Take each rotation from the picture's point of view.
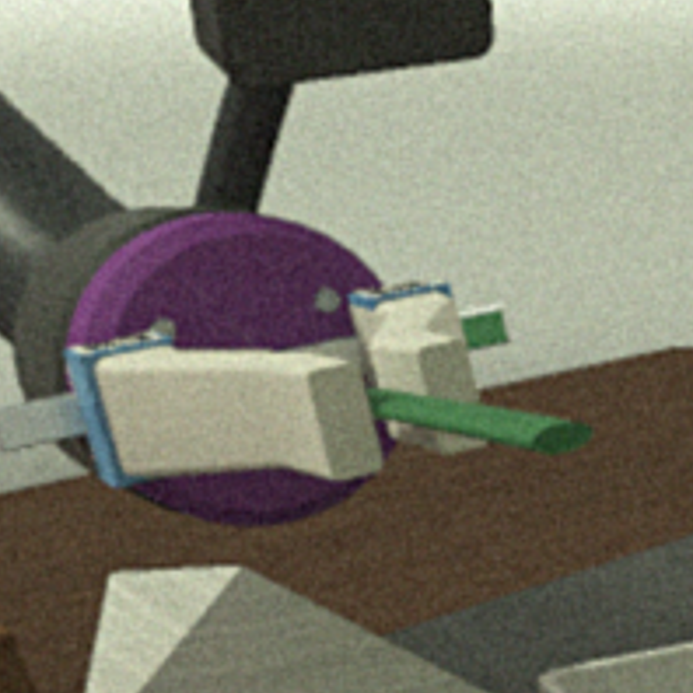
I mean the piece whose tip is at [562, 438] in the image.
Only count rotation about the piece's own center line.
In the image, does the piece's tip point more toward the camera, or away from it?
toward
